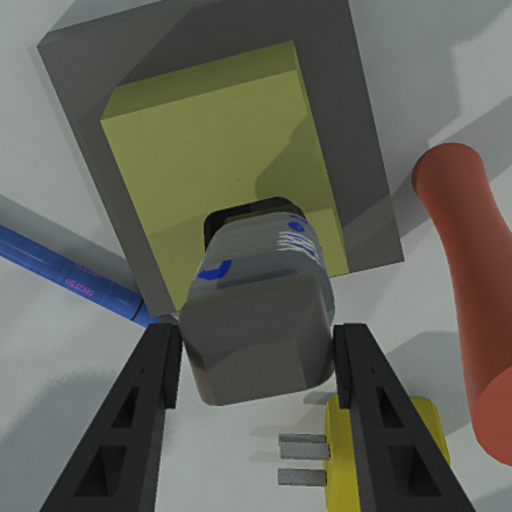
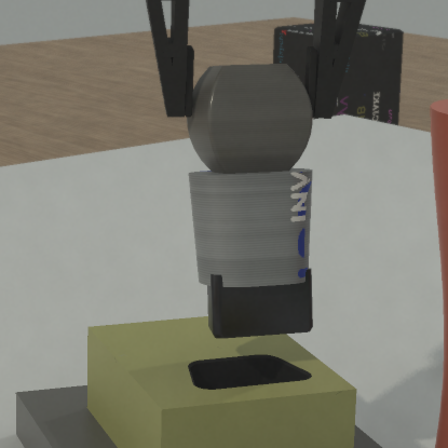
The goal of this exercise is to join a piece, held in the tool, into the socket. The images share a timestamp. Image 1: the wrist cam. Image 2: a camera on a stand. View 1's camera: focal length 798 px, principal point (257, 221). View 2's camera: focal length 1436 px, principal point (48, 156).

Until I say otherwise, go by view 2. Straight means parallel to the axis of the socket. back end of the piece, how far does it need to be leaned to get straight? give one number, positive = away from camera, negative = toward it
-10°
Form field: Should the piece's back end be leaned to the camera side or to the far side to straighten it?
The back end should be leaned 10° to the camera side.
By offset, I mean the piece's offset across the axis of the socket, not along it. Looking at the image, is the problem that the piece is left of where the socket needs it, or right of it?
It's right of it.
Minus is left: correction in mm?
-2 mm
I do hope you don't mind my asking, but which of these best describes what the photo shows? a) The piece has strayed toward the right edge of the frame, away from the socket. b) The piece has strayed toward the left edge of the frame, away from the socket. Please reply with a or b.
a
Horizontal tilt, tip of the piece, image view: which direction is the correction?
Left
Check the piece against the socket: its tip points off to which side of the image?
Right
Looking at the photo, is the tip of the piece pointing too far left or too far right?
It's pointing too far right.
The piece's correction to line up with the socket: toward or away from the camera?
Toward
